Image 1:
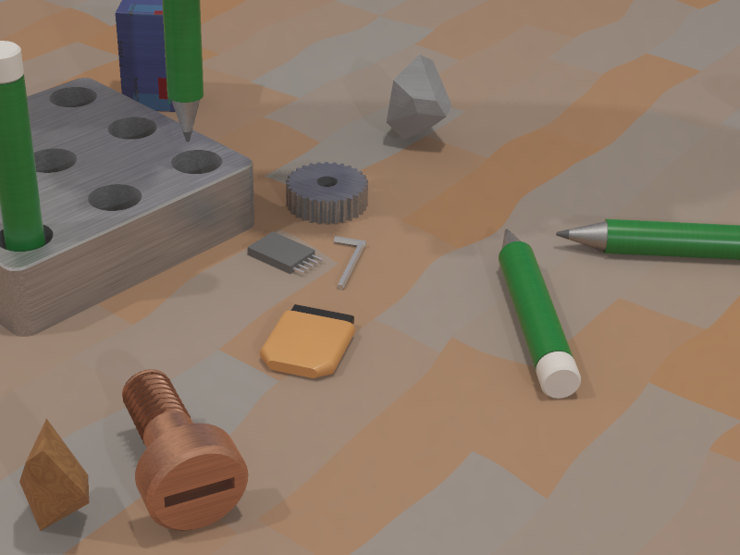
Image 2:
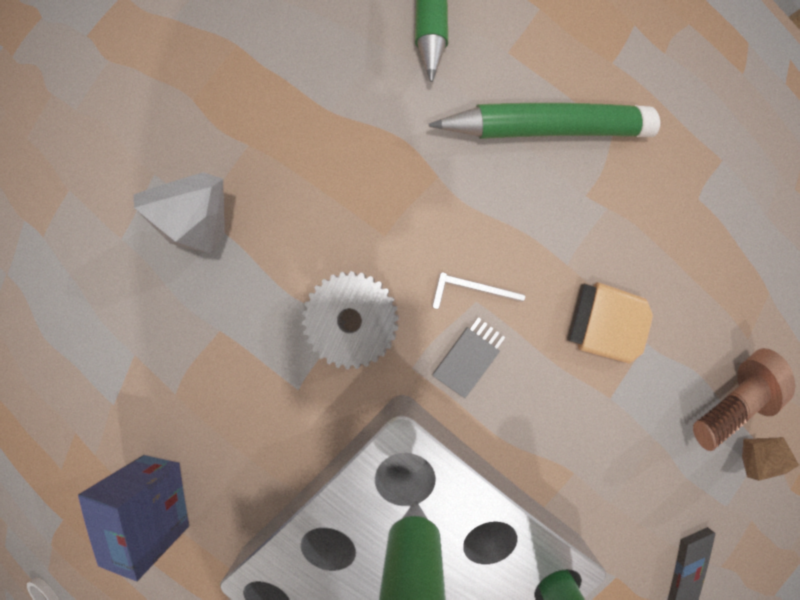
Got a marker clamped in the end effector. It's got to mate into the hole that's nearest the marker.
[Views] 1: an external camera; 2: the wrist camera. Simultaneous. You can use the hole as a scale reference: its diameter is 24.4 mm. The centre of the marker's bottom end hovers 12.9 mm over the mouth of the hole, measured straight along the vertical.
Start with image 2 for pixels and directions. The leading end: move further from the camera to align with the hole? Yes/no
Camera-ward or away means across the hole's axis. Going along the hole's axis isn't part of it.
No
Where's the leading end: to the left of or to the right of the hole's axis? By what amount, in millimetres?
Right, 3.7 mm
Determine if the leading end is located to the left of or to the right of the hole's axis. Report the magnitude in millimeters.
Right, 3.7 mm
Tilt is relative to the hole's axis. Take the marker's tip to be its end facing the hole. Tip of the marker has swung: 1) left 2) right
2
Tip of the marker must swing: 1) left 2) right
1
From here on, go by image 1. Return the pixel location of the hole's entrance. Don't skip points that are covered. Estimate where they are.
(196, 161)
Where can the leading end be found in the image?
(187, 141)
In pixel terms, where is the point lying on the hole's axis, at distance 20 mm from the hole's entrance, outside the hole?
(194, 124)
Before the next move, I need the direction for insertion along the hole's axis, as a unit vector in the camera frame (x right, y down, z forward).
[-0.03, 0.83, 0.55]
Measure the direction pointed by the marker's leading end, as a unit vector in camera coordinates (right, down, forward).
[-0.03, 0.85, 0.52]
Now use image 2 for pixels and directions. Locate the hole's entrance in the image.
(405, 480)
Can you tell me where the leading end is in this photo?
(415, 502)
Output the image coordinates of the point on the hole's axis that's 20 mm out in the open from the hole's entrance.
(405, 504)
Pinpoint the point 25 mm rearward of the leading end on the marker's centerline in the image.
(414, 539)
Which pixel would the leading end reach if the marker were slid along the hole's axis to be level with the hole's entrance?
(414, 487)
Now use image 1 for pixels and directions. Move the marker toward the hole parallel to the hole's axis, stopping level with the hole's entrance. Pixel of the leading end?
(189, 165)
